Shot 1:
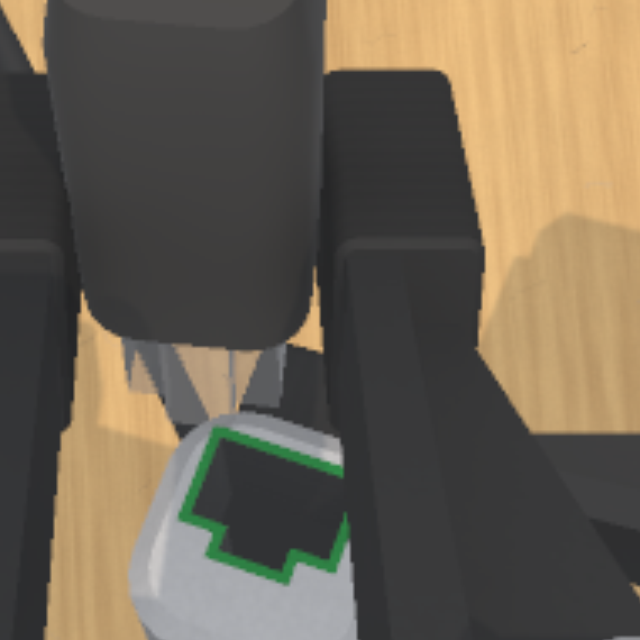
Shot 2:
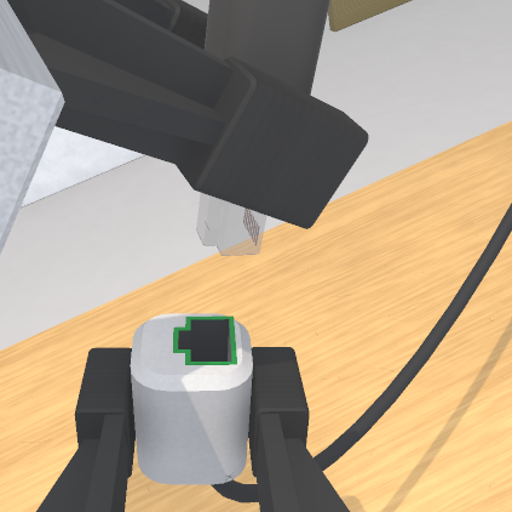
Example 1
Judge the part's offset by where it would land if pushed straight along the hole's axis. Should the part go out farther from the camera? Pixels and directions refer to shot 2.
No

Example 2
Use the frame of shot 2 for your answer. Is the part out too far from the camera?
Yes

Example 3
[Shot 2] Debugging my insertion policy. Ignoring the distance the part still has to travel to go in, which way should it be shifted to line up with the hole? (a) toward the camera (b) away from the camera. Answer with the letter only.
a

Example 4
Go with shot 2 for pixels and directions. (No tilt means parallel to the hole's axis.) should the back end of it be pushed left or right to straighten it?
left

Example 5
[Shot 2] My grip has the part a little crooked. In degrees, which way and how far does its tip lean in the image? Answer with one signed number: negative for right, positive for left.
6°

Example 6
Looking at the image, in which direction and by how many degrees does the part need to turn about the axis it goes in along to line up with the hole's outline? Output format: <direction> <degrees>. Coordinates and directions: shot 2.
clockwise 14

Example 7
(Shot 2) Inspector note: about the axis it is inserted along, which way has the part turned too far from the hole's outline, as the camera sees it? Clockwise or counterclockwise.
counterclockwise

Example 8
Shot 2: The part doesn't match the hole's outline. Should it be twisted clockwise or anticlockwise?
clockwise

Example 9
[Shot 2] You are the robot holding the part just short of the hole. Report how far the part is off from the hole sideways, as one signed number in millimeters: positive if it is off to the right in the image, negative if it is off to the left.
+3.1 mm
